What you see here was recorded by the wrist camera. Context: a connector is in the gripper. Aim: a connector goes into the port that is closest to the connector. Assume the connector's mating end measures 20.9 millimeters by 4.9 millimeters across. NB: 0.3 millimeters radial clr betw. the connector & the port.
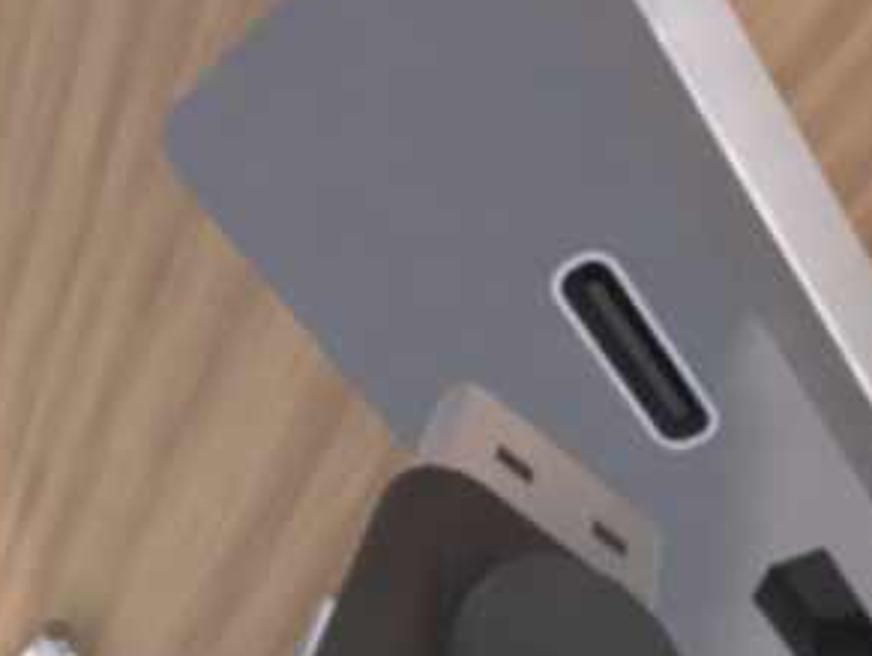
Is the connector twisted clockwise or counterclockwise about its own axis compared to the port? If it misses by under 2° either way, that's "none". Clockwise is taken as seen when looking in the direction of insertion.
Counterclockwise

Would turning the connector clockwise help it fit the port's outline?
Yes.

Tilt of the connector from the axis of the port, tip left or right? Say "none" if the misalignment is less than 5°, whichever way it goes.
none

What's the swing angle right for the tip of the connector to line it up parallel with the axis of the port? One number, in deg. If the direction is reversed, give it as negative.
4

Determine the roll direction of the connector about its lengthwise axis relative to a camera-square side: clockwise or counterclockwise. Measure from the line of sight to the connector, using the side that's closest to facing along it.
Clockwise

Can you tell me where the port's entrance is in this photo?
[636, 355]

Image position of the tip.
[551, 475]

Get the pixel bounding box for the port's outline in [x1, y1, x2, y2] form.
[562, 261, 707, 440]

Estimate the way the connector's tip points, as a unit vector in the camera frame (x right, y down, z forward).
[0.23, -0.67, 0.71]

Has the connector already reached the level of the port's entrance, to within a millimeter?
No

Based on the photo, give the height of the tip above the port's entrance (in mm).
26.5 mm

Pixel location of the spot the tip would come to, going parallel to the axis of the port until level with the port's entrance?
[608, 315]

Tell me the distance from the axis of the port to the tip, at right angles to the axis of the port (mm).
5.1 mm
